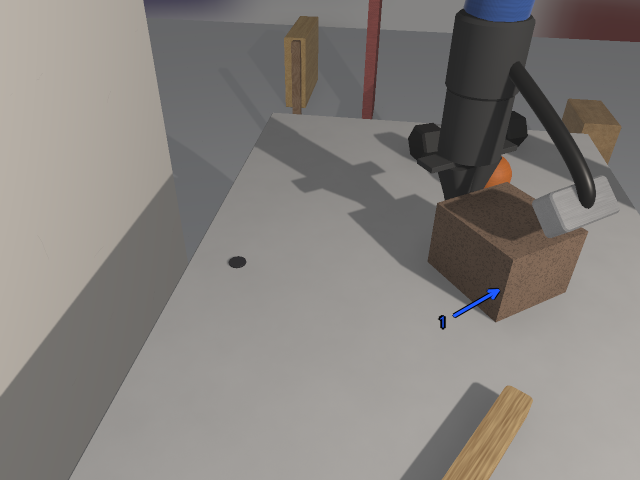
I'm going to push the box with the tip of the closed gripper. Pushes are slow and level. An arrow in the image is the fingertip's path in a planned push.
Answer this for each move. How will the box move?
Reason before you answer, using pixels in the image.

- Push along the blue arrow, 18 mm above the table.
Center of mass: [501, 247]
Path: [454, 315] to [497, 290]
Looking along the push, its line passes 27 mm right of the center of mass.
Pushing on the right turns it counterclockwise.
Answer: It slides, and turns counterclockwise by about 15° (seen from above).
